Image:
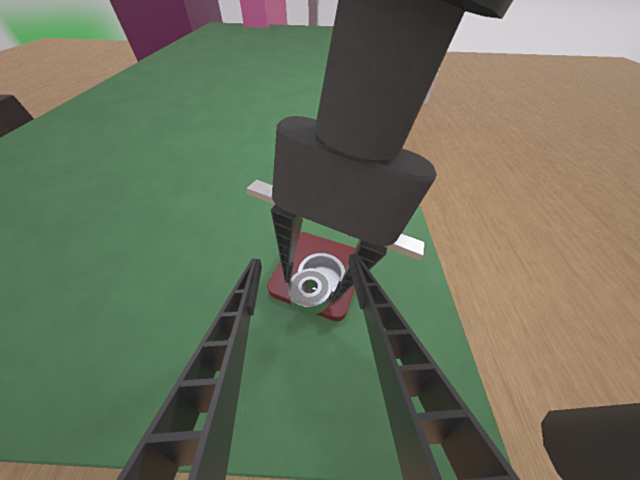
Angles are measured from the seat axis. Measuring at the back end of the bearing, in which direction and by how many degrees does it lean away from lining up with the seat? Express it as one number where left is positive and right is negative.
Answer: +5°

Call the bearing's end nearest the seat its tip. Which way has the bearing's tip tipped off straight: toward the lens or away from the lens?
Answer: Toward the lens, by 5°.

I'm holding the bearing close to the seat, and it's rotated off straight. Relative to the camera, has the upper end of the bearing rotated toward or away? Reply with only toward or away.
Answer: away

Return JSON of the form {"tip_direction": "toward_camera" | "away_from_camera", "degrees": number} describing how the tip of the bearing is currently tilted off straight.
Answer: {"tip_direction": "toward_camera", "degrees": 5}

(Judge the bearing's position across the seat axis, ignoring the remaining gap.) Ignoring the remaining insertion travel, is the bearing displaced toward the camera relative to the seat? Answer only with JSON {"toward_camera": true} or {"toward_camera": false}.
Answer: {"toward_camera": true}

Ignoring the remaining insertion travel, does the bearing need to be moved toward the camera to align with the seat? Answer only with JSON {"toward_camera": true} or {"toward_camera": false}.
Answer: {"toward_camera": false}

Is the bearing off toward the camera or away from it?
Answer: toward

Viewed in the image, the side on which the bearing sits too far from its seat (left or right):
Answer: Left

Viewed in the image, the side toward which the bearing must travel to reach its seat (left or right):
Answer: Right

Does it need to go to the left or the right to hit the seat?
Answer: right
